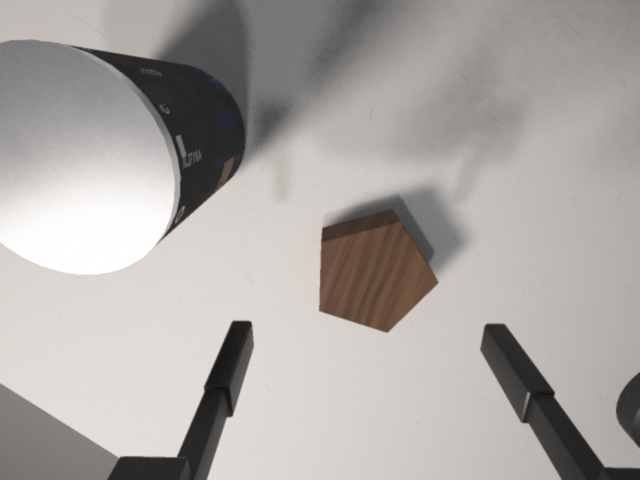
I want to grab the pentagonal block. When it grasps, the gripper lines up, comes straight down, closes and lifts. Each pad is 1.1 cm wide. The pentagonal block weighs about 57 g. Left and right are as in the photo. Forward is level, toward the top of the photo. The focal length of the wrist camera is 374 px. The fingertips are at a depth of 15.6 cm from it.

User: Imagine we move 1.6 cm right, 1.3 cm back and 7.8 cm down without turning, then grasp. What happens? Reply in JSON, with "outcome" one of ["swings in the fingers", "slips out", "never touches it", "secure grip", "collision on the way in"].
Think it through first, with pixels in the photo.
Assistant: Open fingertips: (304, 275) and (457, 276)
Their height above the table: 1.8 cm
Way in: clear.
The fingers overlap it by 0.8 cm from their tips.
Width at the pads: 7.1 cm
Once gripped, the pads press on it head-on.
Weight: about 57 g
Center of mass: (370, 270), 0.3 cm horizontally from the middle of where it's gripped
The pads can hold that.
Answer: {"outcome": "secure grip"}

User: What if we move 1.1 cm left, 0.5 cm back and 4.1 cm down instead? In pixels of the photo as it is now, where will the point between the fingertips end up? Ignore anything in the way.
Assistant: (339, 295)

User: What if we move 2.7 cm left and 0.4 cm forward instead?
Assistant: (300, 325)

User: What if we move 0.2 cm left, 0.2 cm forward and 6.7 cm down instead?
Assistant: (354, 261)

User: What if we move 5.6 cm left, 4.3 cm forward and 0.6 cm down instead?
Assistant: (228, 233)

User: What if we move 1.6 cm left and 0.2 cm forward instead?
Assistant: (328, 331)

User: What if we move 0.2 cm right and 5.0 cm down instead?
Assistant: (362, 279)

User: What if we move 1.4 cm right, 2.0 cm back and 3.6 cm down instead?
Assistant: (386, 325)

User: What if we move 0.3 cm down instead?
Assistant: (365, 330)
